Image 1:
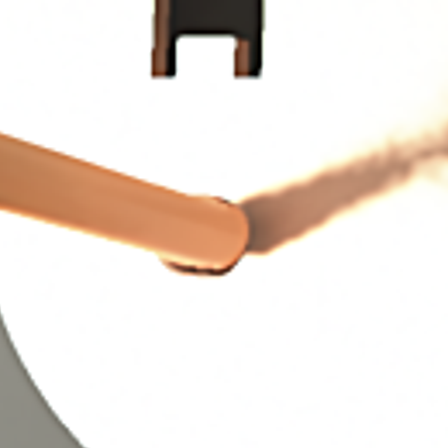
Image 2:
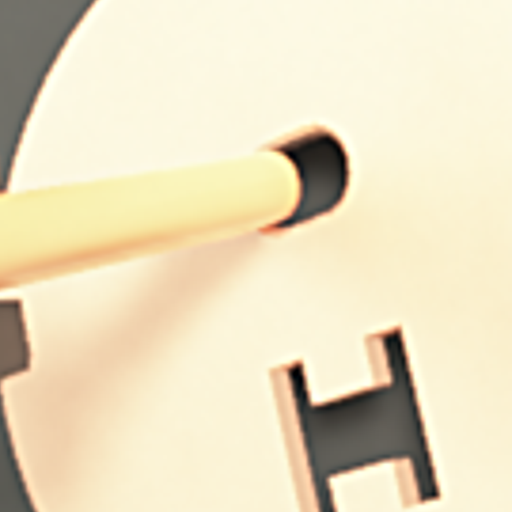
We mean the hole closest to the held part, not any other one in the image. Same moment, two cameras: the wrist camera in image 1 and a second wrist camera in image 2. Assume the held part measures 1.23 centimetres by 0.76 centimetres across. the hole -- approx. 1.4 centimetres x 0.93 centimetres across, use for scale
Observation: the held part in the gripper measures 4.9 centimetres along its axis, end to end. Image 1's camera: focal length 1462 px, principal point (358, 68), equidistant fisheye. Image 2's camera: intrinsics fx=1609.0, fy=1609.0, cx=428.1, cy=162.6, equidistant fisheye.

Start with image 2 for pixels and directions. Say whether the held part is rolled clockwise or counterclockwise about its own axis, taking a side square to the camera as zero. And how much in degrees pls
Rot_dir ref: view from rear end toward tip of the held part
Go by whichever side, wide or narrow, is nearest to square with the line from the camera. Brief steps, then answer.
Across its tip, its midline runs from (247, 167) to (264, 218)
Square to the camera, that would run from (250, 166) to (261, 219)
So it's rolled about 9° counterclockwise
Answer: Counterclockwise, 9 degrees
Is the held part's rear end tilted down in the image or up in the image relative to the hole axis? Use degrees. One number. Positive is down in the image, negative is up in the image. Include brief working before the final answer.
Tip at (255, 192)
30 mm back along its center line: (77, 228)
If it were straight, that would be at (53, 171)
The difference has a component of 53.3 px down in the image
At about 10.68 px/mm, that's 53.3 / 10.68 = 5.0 mm
Its rear end leans asin(5.0 / 30) = 10° that way, so its tip points up in the image
Answer: 10
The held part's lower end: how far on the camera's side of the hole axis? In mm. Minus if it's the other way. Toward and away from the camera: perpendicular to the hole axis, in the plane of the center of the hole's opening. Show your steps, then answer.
Image 2: tip at (255, 192), hole at (294, 180)
Image 1: tip at (212, 236), hole at (197, 235)
Let g be the gap along the axis, d the offset away from image 2's camera, and s the offset downward in image 2
s ≈ 1.8 mm
In image 2 it looks 4.0 mm out along the axis: 0.63 g + 0.78 d - 0.01 s = 4.0
In image 1 it looks -1.8 mm out along the axis: 0.64 g - 0.68 d - 0.36 s = -1.8
Solving: g = 2.0 mm, d = 3.6 mm
Answer: -3.6
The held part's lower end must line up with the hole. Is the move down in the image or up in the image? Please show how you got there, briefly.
Tip at (255, 192), hole at (294, 180)
Gap along the axis ≈ 2.0 mm
Pushed straight in, it lands at (267, 193)
Its miss has a component of 16.1 px down in the image
Scale that way ≈ 9.21 px/mm
Offset = 16.1 / 9.21 = 1.7 mm
Answer: Up
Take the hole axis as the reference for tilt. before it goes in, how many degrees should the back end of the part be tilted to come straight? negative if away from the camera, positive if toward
-7°
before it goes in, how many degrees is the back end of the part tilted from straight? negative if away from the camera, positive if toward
+7°
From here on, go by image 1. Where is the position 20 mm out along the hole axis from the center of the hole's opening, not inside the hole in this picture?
(81, 237)
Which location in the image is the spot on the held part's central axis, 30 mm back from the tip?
(25, 180)
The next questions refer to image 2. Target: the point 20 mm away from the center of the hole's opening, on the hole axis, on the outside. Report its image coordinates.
(168, 166)
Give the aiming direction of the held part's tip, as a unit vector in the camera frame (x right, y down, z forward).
[0.47, -0.10, 0.88]
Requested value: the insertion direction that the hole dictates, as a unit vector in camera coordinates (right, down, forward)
[0.55, 0.08, 0.83]
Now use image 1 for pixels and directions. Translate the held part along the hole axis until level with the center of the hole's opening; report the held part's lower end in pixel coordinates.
(222, 236)
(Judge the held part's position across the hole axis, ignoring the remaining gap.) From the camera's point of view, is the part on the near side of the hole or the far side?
The near side.
